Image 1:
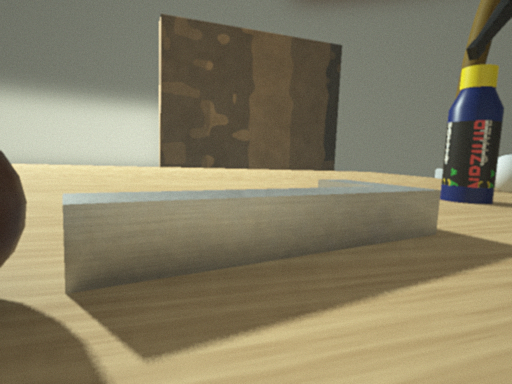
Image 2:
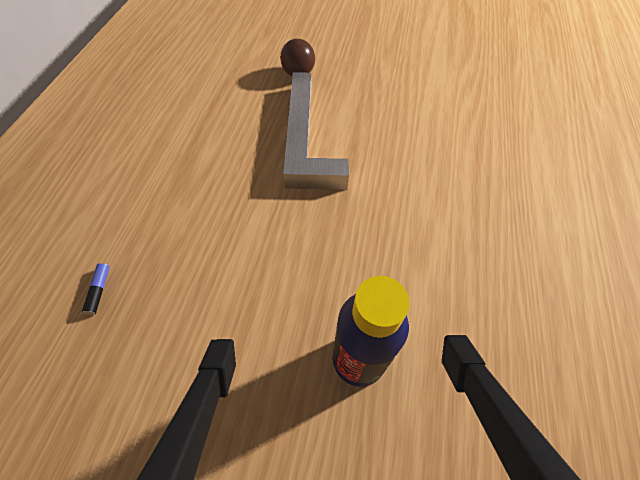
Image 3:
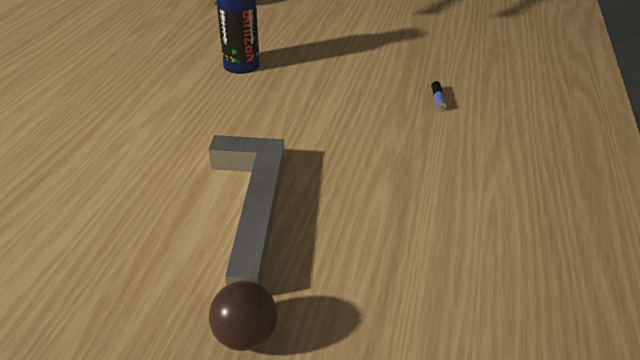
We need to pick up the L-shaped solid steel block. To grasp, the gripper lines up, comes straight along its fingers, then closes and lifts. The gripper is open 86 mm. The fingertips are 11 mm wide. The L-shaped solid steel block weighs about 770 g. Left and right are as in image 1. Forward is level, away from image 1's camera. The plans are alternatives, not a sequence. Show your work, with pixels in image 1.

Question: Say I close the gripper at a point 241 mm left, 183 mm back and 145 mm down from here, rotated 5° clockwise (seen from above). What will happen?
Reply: Open fingertips: [216, 222] and [332, 288]
Their height above the table: 2 mm
Way in: a finger hits the table at [359, 292].
Answer: A finger hits the table on the way in.

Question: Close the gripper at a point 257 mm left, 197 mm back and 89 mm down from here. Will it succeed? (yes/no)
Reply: Open fingertips: [167, 99] and [300, 45]
Their height above the table: 58 mm
Way in: clear.
Between the pads: nothing. They close 41 mm to the side of it.
Answer: no
